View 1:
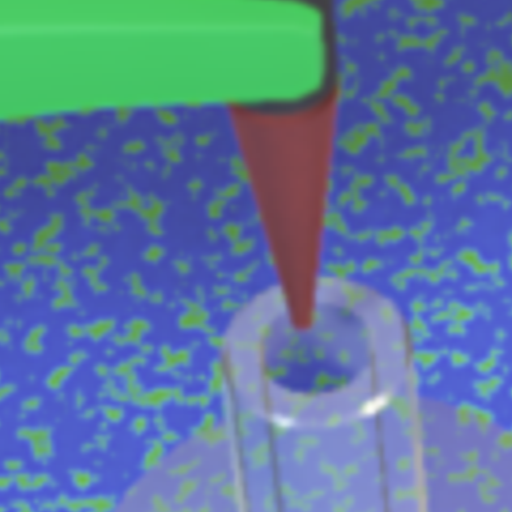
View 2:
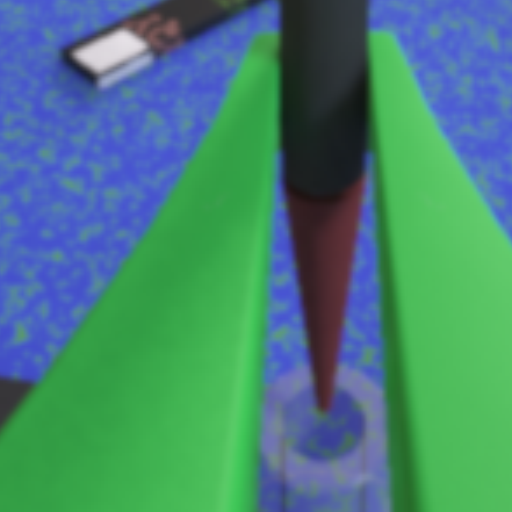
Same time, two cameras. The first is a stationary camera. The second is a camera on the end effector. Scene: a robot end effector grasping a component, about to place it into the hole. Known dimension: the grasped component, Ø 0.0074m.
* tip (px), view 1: (302, 322)
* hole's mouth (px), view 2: (323, 421)
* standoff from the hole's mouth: 2.7 mm
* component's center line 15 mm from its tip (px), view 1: (289, 178)
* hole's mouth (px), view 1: (315, 348)
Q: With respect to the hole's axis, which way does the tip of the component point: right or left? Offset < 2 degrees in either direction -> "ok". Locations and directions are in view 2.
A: ok
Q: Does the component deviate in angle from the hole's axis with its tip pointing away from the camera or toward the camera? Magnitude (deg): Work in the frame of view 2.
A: 1 degree toward
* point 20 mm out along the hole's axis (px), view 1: (294, 156)
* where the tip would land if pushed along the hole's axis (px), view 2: (323, 428)
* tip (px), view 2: (323, 405)
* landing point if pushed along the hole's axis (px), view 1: (304, 347)
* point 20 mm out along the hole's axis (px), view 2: (323, 240)
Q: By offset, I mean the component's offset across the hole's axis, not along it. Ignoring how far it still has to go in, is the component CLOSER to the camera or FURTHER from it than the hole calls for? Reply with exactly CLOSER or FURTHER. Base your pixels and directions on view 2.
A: CLOSER
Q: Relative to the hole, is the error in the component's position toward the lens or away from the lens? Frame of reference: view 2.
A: Toward the lens
